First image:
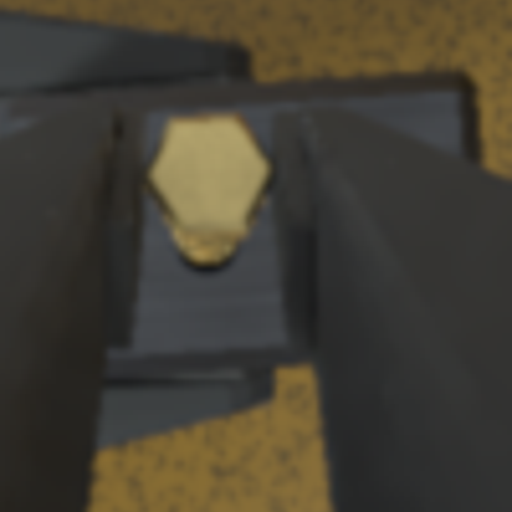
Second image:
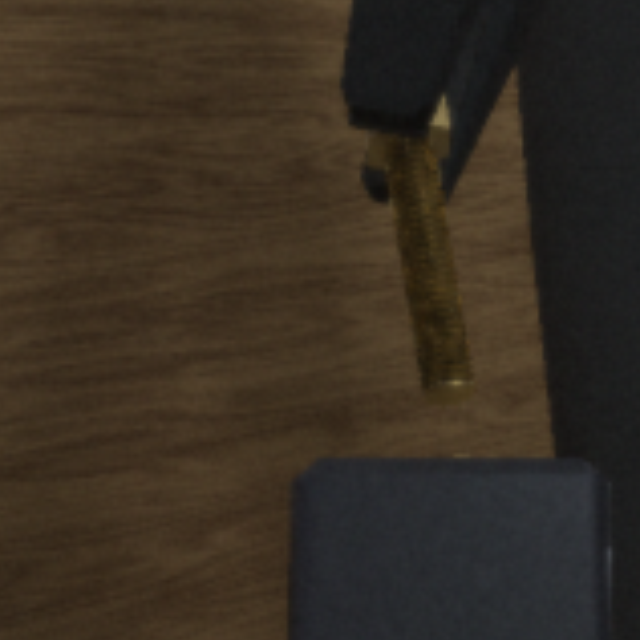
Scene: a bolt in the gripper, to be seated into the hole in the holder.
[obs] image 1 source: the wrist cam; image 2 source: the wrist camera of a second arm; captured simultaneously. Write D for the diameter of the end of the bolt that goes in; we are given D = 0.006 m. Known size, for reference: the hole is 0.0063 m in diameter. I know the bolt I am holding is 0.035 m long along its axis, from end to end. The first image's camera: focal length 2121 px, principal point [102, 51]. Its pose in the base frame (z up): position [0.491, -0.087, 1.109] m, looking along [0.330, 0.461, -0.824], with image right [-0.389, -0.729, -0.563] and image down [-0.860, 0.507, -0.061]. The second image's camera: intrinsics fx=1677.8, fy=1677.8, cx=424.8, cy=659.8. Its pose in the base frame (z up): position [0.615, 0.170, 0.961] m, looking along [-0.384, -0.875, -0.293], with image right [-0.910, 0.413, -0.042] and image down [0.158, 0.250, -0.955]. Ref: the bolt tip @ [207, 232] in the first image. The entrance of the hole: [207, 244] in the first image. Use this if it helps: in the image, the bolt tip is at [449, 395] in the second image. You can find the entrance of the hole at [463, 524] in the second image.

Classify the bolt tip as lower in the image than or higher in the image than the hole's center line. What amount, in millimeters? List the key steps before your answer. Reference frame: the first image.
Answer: Tip at [207, 232], hole at [207, 244]
Gap along the axis ≈ 14.6 mm
Pushed straight in, it lands at [207, 230]
Its miss has a component of 13.8 px up in the image
Scale that way ≈ 9.8 px/mm
Offset = 13.8 / 9.8 = 1.4 mm
Answer: higher, 1.4 mm
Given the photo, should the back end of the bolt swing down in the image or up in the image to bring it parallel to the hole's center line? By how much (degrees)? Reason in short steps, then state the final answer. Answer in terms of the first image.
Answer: Tip at [207, 232]
30 mm back along its center line: [209, 182]
If it were straight, that would be at [207, 238]
The difference has a component of 55.5 px up in the image
At about 12.28 px/mm, that's 55.5 / 12.28 = 4.5 mm
Its back end leans asin(4.5 / 30) = 9° that way, so its tip points down in the image
Answer: down, 9°
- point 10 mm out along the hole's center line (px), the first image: [207, 246]
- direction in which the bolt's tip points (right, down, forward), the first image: [0.04, 0.22, 0.97]
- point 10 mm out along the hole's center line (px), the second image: [463, 435]
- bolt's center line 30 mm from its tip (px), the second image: [408, 149]
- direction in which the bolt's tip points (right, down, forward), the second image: [0.15, 0.95, -0.26]
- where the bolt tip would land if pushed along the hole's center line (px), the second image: [450, 525]
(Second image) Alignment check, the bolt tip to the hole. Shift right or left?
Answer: right
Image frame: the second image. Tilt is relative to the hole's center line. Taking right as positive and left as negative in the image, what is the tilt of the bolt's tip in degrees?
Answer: 9°
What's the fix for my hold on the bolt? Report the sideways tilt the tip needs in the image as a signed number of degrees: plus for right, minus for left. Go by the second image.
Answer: -9°
